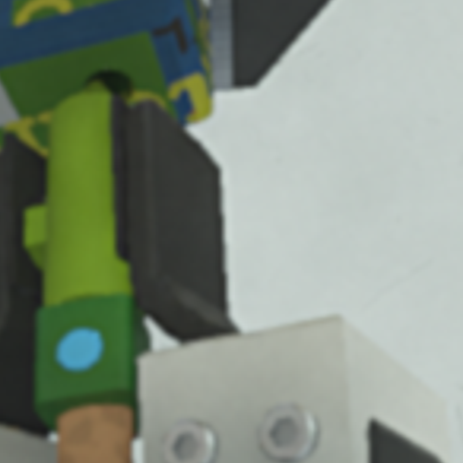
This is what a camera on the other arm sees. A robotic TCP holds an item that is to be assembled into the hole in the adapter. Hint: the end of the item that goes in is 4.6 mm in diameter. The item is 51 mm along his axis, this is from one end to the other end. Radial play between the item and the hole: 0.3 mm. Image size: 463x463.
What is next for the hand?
Move the item 2 mm to the right. Then push it straight in.
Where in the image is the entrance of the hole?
x=109, y=89
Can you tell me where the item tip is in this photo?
x=95, y=90
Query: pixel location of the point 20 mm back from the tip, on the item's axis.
x=95, y=241
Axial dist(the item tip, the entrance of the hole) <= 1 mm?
yes
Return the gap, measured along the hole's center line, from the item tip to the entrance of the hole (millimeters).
0 mm
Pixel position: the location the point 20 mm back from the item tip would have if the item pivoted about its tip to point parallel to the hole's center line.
x=95, y=241
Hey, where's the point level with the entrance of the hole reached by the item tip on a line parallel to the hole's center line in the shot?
x=95, y=89
